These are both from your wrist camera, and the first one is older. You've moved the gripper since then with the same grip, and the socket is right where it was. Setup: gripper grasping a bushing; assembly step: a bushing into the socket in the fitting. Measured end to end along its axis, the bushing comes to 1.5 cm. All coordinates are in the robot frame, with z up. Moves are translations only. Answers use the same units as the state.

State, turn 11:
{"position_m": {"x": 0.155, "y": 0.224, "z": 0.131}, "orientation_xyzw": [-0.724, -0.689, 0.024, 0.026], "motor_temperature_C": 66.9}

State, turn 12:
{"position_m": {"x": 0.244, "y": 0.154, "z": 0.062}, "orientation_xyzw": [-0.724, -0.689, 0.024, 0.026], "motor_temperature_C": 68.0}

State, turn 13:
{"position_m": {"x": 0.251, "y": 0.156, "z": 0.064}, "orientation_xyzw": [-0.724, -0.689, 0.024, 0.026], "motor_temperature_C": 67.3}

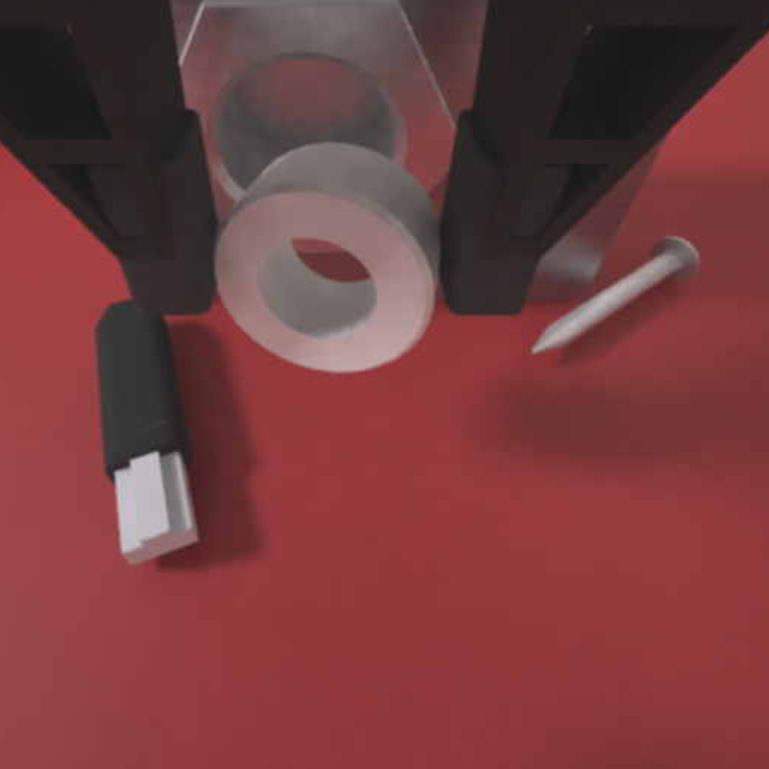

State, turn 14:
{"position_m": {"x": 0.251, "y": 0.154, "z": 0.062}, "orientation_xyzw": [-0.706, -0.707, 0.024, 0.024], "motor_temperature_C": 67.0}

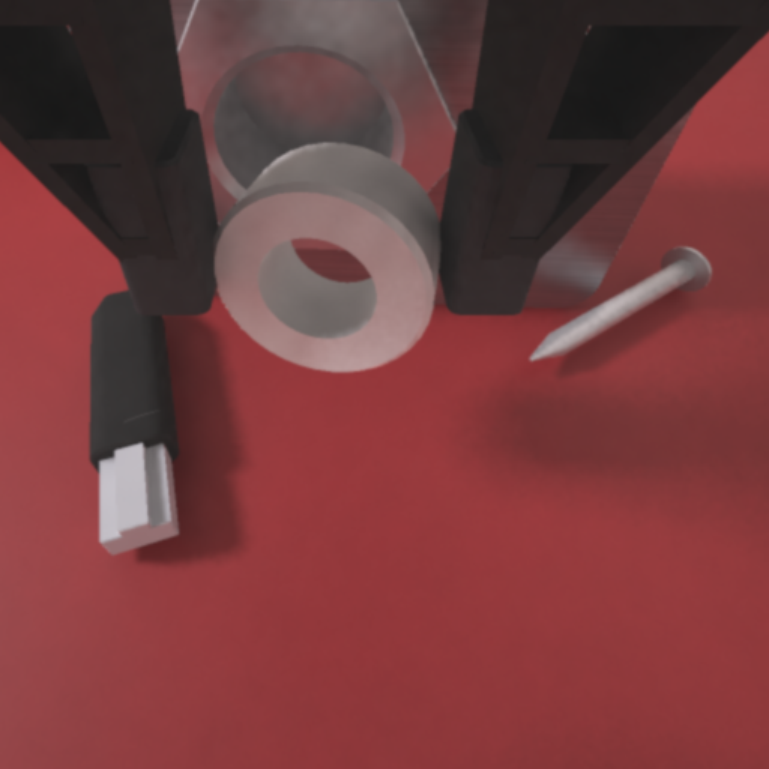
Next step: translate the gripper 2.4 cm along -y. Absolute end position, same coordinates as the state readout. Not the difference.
{"x": 0.251, "y": 0.130, "z": 0.062}

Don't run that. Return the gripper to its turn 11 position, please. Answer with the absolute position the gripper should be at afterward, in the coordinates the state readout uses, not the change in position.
{"x": 0.155, "y": 0.224, "z": 0.131}
